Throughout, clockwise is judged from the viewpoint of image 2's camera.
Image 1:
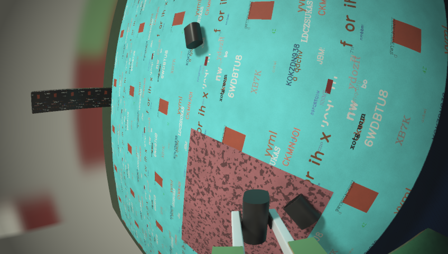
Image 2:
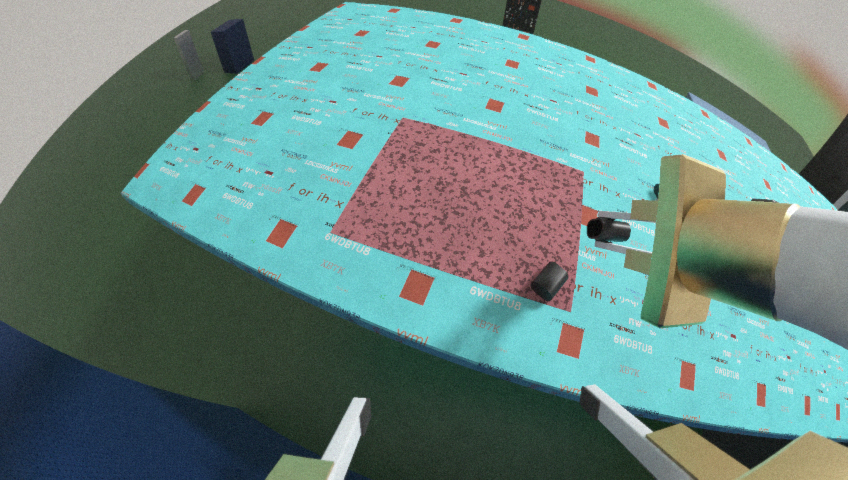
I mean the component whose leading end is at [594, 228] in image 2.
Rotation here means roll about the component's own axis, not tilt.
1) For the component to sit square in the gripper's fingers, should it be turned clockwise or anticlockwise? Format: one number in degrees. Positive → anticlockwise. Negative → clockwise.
-10
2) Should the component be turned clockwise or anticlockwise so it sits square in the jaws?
clockwise
